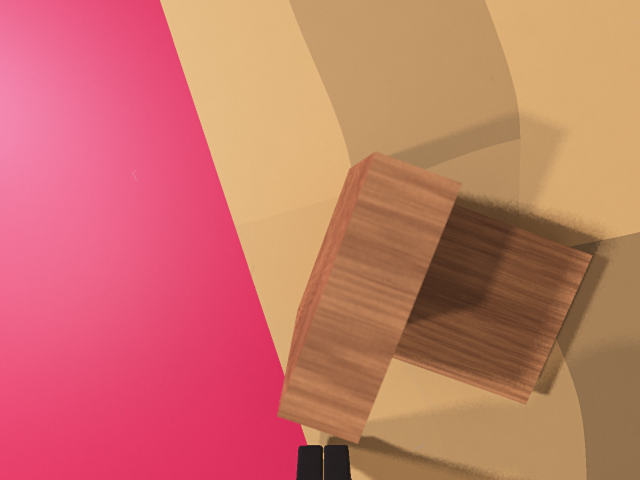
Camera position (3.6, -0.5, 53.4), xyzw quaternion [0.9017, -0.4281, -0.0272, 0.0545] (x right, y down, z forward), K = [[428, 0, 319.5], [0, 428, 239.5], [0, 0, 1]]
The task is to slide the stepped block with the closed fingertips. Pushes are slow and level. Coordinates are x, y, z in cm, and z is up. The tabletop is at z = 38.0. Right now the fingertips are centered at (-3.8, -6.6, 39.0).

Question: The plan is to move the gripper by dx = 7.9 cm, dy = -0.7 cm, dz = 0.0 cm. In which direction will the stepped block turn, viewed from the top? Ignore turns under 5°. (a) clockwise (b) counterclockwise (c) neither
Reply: b
